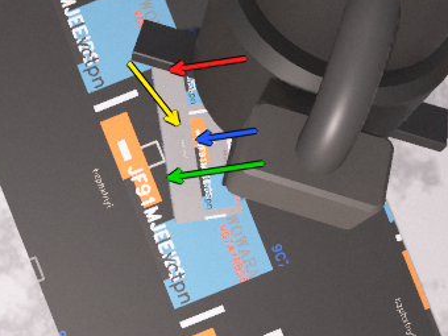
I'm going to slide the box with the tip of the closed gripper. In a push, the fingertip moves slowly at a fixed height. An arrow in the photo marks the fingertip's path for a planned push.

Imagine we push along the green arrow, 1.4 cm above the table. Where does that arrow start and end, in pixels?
From (262, 163) to (169, 177)

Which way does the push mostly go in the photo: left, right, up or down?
left

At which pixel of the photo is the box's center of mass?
(194, 139)

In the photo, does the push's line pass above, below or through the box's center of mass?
Below it

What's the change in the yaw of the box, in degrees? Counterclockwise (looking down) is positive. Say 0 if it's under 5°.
-28
